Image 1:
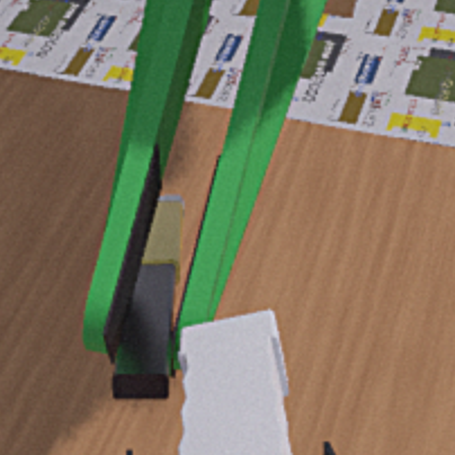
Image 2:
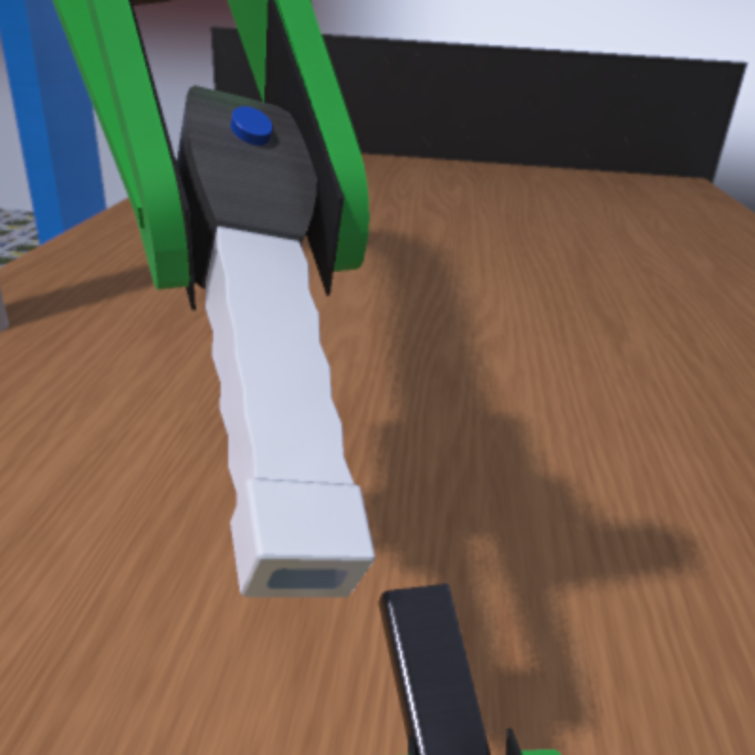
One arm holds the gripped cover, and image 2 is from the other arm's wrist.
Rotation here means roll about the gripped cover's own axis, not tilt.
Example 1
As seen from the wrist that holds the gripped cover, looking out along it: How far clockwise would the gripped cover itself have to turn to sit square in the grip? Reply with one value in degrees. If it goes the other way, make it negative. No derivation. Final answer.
13

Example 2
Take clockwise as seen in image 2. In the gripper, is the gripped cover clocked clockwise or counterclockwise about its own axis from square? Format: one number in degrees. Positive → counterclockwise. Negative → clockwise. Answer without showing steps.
-13

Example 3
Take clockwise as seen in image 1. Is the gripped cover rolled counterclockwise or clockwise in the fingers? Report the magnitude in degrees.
13° counterclockwise

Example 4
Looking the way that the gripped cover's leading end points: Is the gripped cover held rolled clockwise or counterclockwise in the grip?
counterclockwise
